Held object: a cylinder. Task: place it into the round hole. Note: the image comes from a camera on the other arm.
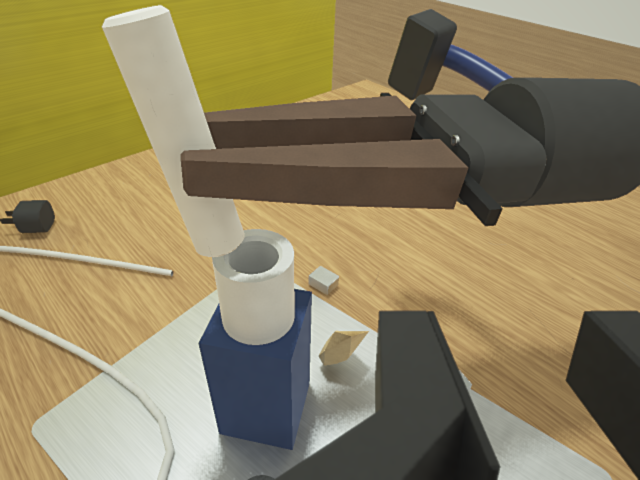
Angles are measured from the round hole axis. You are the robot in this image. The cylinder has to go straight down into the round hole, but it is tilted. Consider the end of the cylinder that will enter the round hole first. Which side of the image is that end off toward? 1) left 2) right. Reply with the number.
2
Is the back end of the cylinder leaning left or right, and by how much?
Left, 11°
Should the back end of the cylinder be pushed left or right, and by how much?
Right, 11°
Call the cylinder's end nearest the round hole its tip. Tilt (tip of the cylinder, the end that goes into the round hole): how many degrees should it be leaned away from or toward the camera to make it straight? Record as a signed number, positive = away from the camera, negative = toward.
8°
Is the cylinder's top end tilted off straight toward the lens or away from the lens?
Away from the lens, 8 degrees.
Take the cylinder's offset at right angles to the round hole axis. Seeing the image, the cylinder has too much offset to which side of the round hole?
The left
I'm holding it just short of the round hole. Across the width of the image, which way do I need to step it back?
To the right.
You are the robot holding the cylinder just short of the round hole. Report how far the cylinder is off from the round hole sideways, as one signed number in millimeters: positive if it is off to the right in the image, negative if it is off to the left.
-15.0 mm
